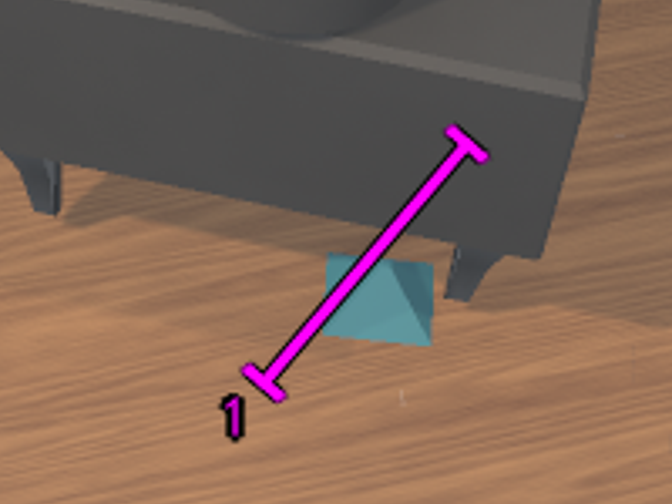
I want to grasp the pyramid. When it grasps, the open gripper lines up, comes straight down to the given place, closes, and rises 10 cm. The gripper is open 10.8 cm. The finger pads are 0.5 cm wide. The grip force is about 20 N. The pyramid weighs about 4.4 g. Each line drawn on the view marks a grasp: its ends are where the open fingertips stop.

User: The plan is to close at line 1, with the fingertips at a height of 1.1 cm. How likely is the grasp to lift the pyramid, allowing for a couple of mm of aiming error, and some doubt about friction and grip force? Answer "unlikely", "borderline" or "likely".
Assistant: unlikely
